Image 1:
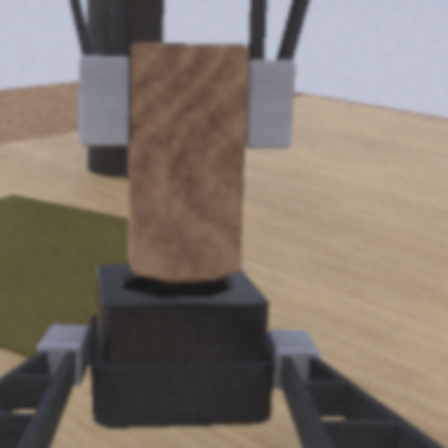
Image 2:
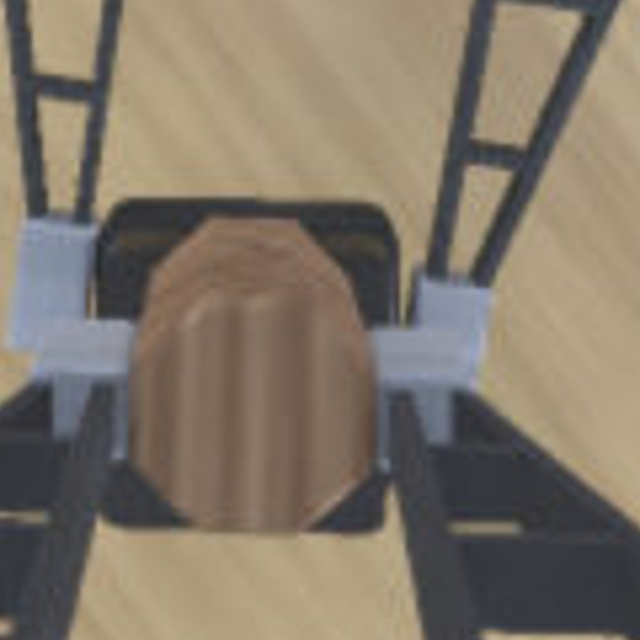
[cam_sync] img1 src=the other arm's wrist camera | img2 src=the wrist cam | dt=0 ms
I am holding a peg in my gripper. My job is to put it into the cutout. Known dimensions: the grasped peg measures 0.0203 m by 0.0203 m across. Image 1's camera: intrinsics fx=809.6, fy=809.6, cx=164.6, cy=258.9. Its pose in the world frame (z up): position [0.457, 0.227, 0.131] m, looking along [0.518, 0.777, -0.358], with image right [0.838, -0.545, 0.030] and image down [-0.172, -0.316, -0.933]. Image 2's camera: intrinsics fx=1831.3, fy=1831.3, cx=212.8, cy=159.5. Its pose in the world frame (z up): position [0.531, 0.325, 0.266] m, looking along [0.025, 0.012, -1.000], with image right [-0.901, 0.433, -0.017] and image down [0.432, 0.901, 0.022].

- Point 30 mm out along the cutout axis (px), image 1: (181, 132)
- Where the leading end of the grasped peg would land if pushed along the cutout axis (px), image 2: (248, 300)
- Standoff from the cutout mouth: 0.56 cm
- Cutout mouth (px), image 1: (177, 282)
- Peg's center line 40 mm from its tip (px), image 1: (187, 48)
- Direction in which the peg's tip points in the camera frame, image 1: [-0.01, 0.97, 0.25]
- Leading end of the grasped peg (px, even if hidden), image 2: (248, 312)
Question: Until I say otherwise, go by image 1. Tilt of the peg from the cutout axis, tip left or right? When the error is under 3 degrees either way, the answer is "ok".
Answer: ok
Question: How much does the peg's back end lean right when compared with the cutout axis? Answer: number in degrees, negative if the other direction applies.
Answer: -1
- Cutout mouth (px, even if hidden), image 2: (245, 394)
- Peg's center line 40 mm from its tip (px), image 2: (253, 416)
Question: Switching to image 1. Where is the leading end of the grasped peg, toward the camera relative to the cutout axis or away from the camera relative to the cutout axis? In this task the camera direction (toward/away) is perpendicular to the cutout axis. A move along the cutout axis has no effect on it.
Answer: Toward
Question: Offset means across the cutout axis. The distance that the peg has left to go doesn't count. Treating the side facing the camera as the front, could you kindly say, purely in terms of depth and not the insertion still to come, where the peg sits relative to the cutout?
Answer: In front of it
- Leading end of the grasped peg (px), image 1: (183, 267)
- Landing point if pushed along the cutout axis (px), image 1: (183, 296)
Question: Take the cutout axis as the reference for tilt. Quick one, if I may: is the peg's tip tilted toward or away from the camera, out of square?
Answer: Away
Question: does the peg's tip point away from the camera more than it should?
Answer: yes
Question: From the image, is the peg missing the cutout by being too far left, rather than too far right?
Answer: No
